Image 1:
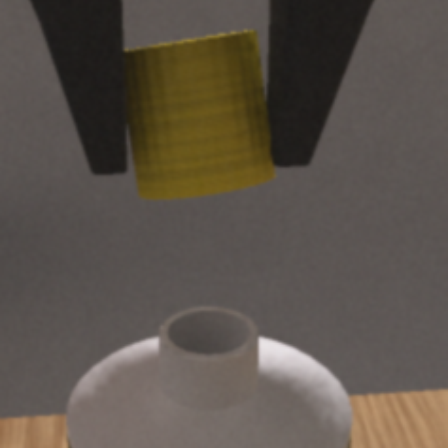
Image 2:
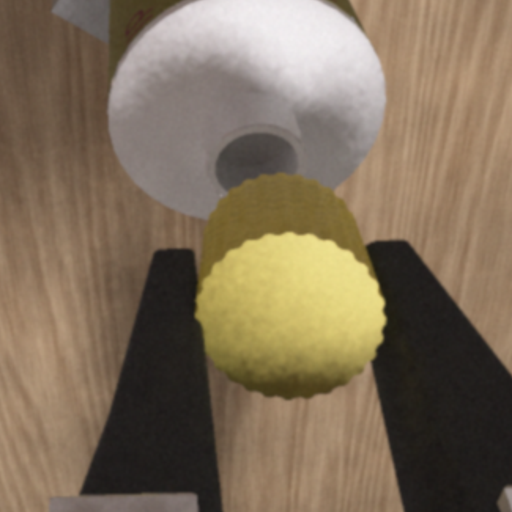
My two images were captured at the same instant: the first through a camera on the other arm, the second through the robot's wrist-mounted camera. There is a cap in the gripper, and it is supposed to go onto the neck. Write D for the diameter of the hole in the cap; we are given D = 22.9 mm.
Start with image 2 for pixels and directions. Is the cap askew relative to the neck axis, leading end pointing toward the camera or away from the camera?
away
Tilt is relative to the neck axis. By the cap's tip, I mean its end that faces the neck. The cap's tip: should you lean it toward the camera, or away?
toward
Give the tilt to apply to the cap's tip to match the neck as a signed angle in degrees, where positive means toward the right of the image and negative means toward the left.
-3°
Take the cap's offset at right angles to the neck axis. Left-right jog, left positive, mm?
1.1 mm
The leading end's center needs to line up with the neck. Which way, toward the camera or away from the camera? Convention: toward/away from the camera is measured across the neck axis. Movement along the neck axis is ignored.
away
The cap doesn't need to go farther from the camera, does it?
Yes, it does.
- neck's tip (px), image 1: (208, 331)
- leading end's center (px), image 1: (206, 185)
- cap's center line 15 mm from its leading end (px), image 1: (195, 109)
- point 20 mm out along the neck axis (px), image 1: (209, 246)
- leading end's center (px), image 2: (280, 245)
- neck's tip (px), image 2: (256, 166)
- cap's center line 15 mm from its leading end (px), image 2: (284, 281)
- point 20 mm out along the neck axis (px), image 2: (270, 228)
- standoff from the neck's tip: 30.9 mm
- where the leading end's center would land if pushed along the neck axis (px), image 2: (257, 147)
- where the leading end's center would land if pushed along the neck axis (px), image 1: (206, 319)
